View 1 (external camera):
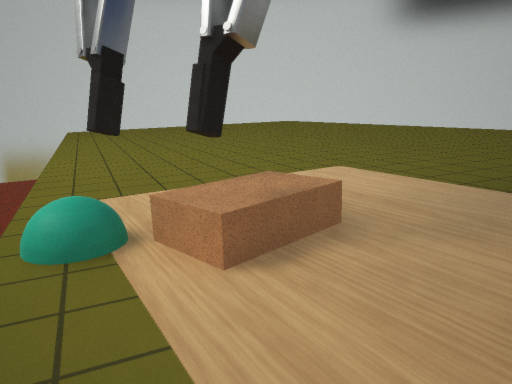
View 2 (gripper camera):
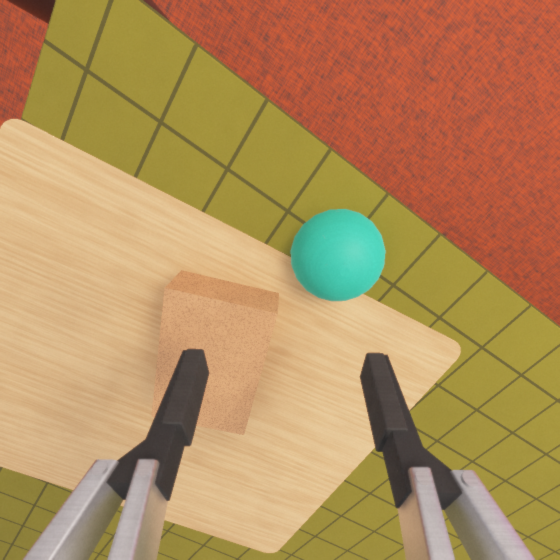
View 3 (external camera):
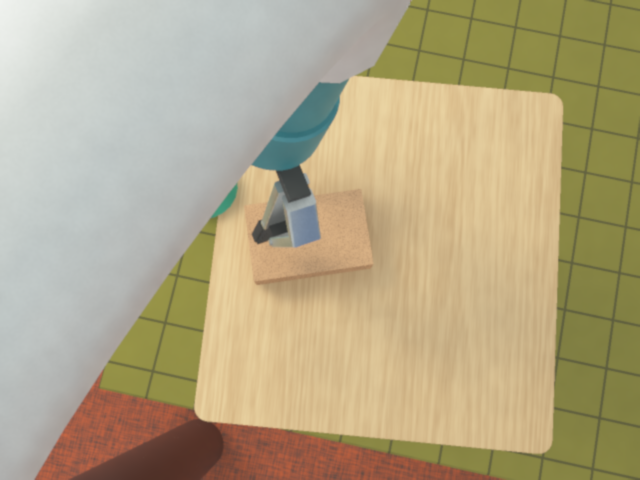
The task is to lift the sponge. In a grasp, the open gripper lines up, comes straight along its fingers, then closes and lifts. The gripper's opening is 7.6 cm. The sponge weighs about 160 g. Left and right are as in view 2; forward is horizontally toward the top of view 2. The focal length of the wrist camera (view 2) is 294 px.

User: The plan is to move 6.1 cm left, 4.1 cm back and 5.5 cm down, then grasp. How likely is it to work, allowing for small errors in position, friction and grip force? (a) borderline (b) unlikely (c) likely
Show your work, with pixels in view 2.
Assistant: Open fingertips: (148, 358) and (253, 360)
Their height above the table: 1.0 cm
Way in: a finger hits the sponge at (255, 395).
Answer: b

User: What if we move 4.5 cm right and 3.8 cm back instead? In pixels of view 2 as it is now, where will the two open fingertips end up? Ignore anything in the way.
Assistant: (297, 420) and (440, 424)

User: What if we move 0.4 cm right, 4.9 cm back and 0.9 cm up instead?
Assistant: (218, 448) and (363, 452)
